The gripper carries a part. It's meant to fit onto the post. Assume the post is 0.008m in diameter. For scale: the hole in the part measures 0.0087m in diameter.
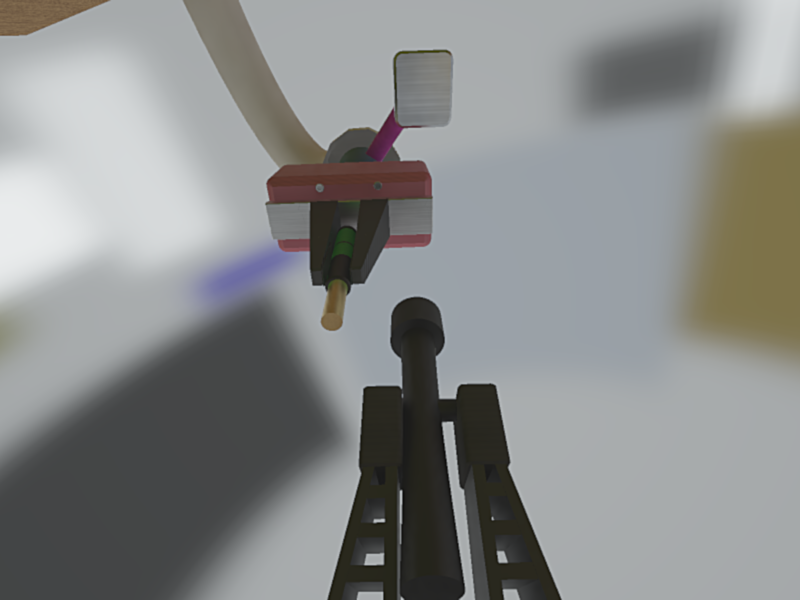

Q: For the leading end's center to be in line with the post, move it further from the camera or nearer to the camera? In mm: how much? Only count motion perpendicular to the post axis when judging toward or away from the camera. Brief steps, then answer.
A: Leading end at (416, 317), post at (331, 322)
Gap along the axis ≈ 1.1 mm
Pushed straight on, it lands at (415, 316)
Its miss has a component of 6.7 px nearer to the camera
Scale that way ≈ 2.28 px/mm
Offset = 6.7 / 2.28 = 2.9 mm
So: 2.9 mm further

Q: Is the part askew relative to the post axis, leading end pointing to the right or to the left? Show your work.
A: Leading end at (416, 317)
50 mm back along its center line: (422, 426)
If it were straight, that would be at (433, 425)
The difference has a component of 10.8 px to the left
At about 3.92 px/mm, that's 10.8 / 3.92 = 2.8 mm
Its tail end leans asin(2.8 / 50) = 3° that way, so its leading end points to the right
So: right
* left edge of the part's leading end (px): (391, 316)
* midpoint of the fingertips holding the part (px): (428, 402)
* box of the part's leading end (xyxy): [391, 296, 441, 338]
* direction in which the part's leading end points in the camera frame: [0.00, -0.51, 0.86]
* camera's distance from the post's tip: 14.3 cm
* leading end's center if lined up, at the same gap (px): (331, 323)
